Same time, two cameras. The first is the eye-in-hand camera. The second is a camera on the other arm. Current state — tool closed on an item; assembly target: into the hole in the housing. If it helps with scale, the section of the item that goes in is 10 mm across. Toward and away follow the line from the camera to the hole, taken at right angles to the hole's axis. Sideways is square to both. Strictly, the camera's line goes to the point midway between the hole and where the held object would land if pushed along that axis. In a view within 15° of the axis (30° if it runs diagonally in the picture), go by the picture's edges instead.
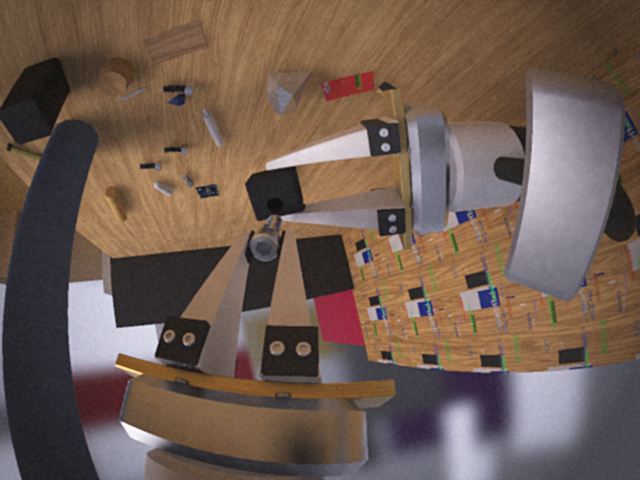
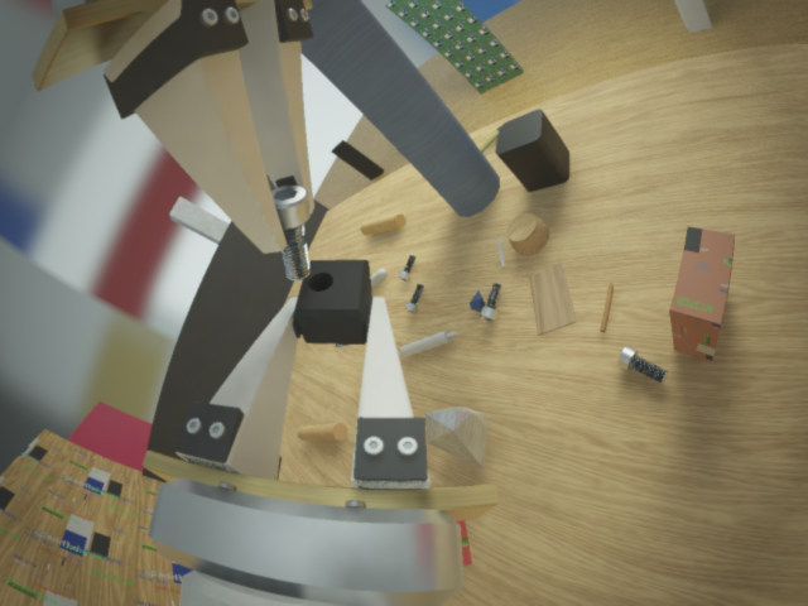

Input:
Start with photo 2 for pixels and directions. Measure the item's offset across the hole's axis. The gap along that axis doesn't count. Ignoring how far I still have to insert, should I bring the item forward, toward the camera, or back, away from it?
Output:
I should bring it forward.

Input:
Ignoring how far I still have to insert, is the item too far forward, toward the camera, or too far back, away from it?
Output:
It's too far back.

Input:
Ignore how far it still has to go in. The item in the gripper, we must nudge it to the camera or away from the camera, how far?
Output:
To the camera, 5.8 mm.

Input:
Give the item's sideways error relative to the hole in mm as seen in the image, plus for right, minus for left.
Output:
-7.9 mm

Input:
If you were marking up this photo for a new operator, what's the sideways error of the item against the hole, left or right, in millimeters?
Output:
Left, 7.9 mm

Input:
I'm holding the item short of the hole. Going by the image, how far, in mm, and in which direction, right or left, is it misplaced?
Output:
7.9 mm, left

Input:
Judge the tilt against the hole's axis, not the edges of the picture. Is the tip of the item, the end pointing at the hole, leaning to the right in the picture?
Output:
No

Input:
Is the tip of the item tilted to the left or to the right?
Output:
The tip is tilted to the left.
